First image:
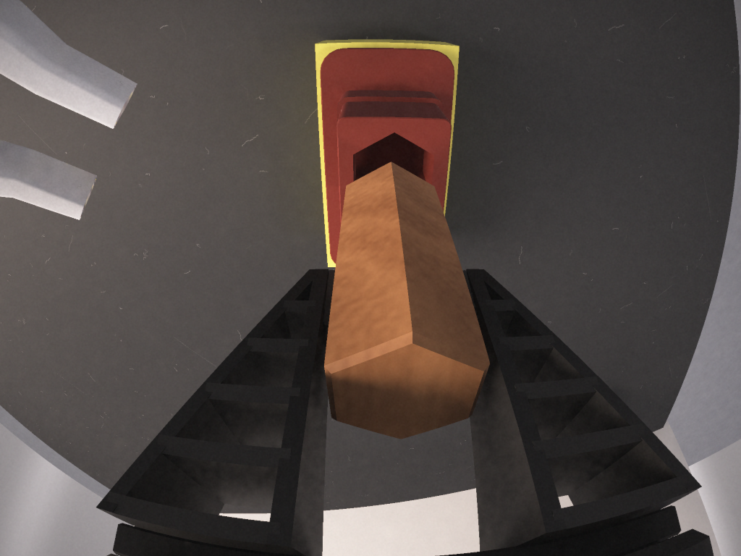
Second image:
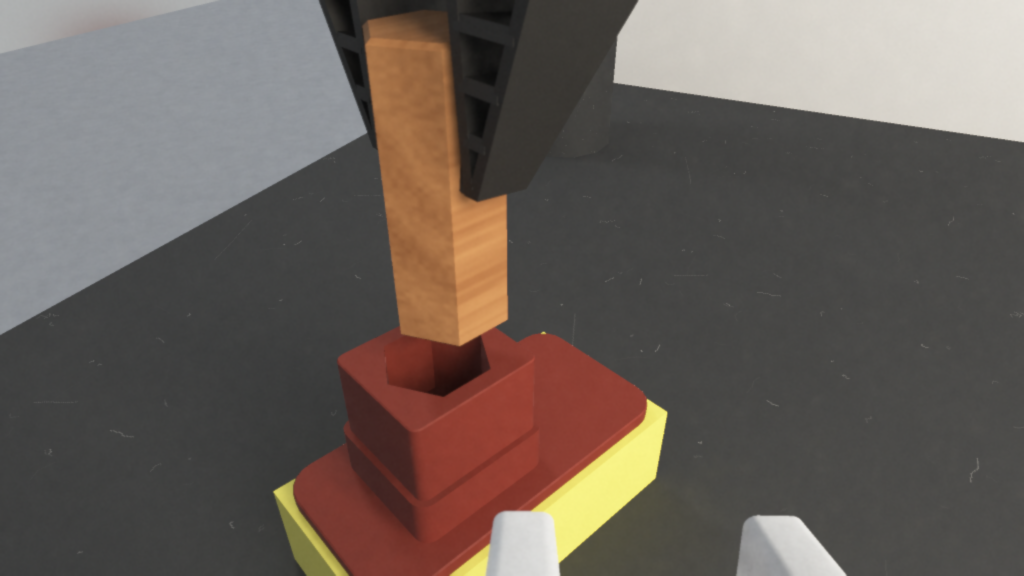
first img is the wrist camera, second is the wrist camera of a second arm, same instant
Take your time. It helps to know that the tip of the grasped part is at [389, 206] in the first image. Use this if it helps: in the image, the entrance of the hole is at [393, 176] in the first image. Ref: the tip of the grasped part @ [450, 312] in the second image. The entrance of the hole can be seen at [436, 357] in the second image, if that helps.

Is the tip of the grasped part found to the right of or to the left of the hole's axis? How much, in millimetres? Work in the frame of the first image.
2.4 mm left
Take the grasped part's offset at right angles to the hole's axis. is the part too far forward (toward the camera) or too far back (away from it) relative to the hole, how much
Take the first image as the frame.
too far back, 4.7 mm
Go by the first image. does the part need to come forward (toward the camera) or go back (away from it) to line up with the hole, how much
forward, 4.7 mm
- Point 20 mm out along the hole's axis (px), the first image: [396, 200]
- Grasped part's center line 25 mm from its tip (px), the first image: [393, 247]
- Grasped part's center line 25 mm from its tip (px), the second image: [445, 233]
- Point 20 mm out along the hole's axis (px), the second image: [431, 300]
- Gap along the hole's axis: 14.5 mm
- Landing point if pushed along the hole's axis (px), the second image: [453, 352]
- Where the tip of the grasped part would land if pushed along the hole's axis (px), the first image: [388, 188]
